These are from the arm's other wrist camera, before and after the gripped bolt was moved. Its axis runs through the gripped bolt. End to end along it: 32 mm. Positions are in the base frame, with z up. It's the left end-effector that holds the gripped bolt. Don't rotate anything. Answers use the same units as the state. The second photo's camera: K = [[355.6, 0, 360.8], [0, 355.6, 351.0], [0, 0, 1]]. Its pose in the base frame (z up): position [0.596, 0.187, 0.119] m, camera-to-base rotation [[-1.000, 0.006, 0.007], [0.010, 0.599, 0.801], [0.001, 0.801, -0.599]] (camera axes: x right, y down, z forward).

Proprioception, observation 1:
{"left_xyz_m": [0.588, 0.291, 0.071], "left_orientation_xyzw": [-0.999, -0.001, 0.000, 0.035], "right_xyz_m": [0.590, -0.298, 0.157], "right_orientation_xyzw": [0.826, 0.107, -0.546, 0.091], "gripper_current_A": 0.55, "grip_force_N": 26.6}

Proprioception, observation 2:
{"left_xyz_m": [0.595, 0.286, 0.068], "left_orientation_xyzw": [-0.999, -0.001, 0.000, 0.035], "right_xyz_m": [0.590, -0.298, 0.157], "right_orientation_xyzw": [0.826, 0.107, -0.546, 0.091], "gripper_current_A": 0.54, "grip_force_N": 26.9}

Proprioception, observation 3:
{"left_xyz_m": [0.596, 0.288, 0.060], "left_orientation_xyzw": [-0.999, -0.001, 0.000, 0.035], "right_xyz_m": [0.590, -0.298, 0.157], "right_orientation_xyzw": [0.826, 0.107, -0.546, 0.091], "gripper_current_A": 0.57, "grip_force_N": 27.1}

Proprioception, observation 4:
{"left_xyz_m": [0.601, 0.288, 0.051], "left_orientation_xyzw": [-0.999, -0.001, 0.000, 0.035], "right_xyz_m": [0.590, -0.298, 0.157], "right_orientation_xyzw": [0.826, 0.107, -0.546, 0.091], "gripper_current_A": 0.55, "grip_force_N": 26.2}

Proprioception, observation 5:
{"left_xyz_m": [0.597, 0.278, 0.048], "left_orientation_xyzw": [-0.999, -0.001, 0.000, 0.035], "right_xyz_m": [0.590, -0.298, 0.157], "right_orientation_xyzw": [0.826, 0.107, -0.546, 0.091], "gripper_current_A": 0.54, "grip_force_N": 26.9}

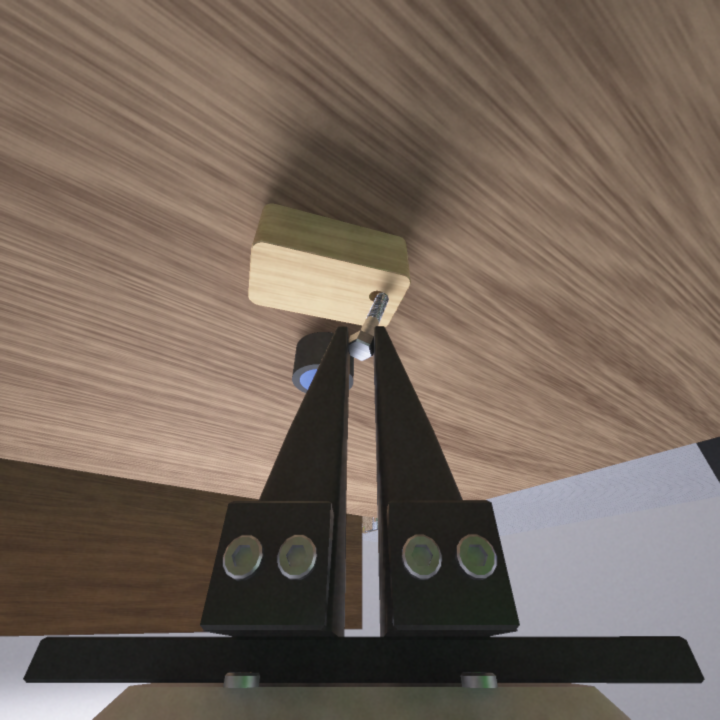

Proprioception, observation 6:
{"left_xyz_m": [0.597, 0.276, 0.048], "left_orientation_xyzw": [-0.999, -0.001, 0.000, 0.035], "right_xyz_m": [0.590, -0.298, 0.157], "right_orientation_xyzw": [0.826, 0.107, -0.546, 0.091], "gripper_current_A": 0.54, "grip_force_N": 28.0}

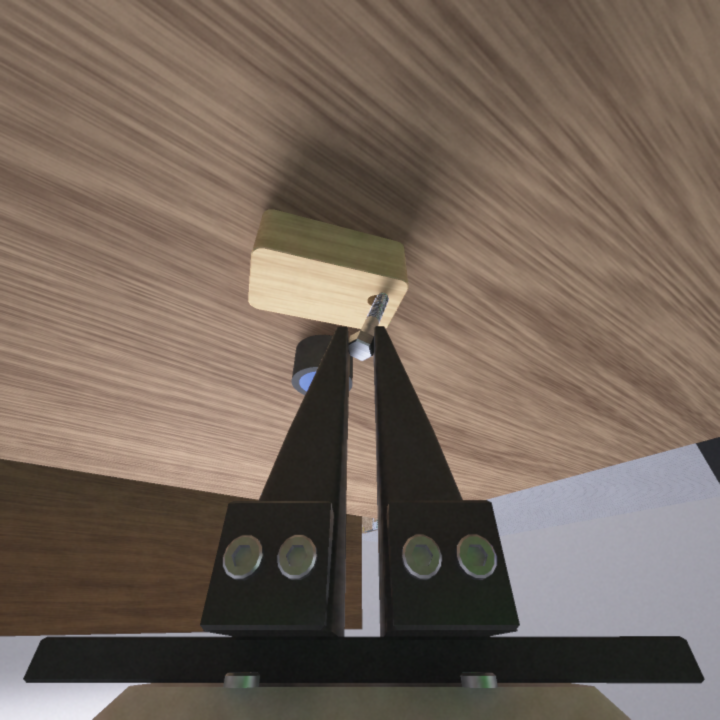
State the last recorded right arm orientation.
[0.826, 0.107, -0.546, 0.091]
